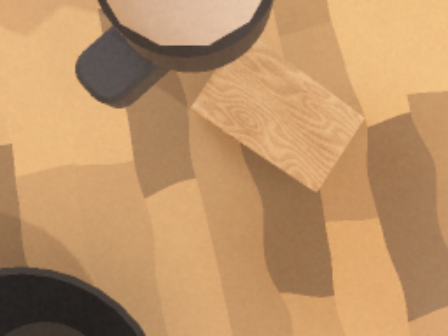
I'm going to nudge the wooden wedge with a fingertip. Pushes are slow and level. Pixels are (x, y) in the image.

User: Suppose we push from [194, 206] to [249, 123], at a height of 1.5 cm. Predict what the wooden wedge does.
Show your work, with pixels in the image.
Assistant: In the image, it goes mostly up.
The center of mass is at [262, 102].
The push's line passes through the center of mass.
Pushing up, through the center of mass, slides it with almost no turn.
Answer: It slides along with almost no turn.
